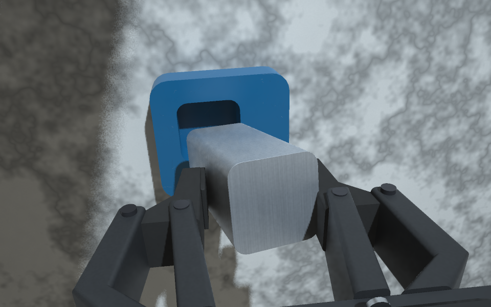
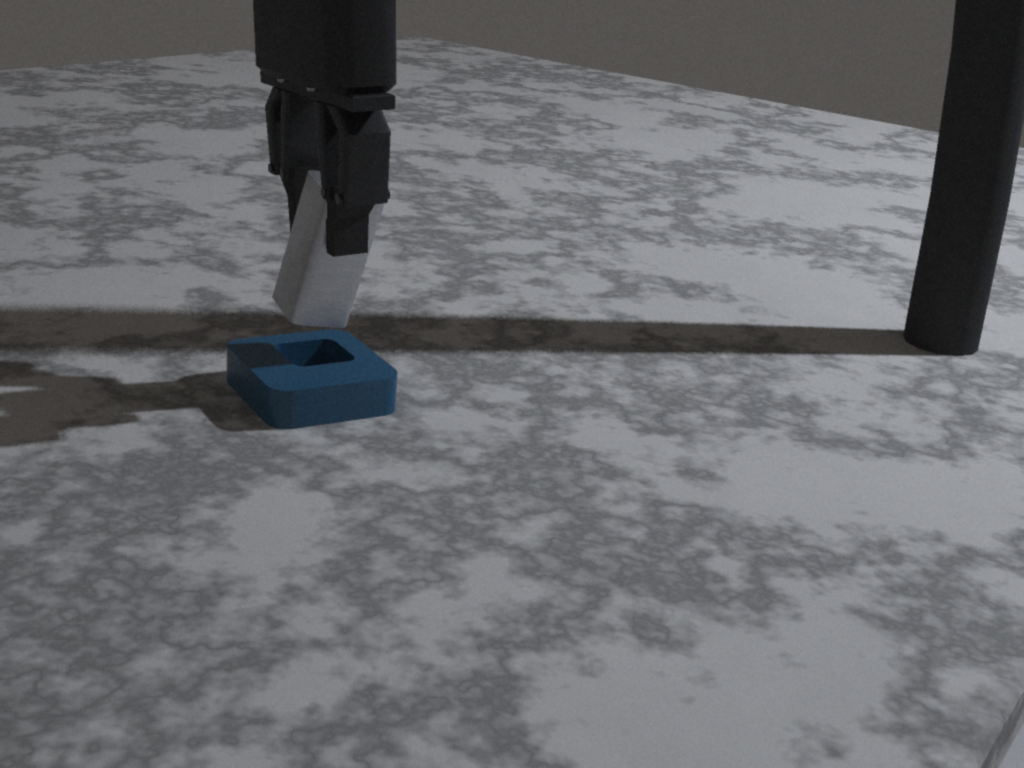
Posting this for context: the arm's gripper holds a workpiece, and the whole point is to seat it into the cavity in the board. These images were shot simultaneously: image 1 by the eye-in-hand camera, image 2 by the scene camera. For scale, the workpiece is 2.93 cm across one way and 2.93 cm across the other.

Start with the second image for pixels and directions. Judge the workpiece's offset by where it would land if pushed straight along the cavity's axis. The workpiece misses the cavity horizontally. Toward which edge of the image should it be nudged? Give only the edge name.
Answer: right
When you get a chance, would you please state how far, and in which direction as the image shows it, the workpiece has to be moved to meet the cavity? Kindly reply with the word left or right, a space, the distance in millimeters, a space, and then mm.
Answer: right 3 mm
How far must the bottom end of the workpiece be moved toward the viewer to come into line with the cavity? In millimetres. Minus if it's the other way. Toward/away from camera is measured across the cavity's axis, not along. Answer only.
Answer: -4
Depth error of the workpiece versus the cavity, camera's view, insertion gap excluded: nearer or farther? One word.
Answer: nearer
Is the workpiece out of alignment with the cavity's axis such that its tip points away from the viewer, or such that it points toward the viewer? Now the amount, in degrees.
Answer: 6 degrees away
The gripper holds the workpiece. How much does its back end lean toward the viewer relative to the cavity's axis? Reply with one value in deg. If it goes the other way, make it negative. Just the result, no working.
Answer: 6
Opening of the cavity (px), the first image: [210, 131]
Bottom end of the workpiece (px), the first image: [220, 157]
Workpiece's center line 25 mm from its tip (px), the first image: [237, 171]
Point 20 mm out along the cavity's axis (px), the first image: [213, 146]
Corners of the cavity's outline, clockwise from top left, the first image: [175, 104], [239, 98], [242, 156], [182, 163]
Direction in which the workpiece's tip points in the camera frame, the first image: [-0.33, -0.21, 0.92]
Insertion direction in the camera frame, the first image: [-0.16, -0.40, 0.90]
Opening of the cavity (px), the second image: [314, 352]
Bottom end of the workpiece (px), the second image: [309, 311]
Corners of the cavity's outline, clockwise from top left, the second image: [271, 344], [331, 337], [358, 360], [296, 367]
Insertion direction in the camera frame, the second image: [-0.09, 0.93, 0.37]
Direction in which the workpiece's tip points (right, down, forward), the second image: [-0.33, 0.85, 0.41]
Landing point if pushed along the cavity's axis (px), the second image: [307, 355]
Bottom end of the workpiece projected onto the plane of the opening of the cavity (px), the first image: [216, 139]
